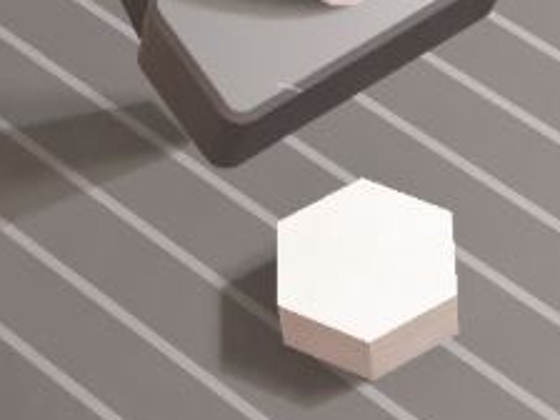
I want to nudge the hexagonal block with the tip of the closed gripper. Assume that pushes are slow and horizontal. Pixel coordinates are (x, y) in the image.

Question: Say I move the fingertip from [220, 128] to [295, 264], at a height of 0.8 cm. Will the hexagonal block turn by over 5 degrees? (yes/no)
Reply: yes
